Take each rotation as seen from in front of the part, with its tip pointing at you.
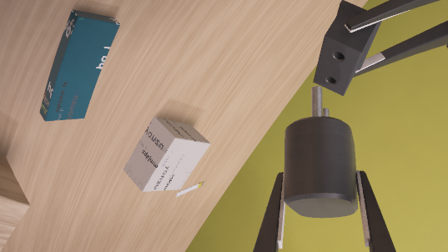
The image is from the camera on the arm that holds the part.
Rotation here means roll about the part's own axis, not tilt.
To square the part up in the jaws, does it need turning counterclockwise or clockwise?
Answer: counterclockwise
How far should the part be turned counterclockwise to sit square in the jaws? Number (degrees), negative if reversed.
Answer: 10
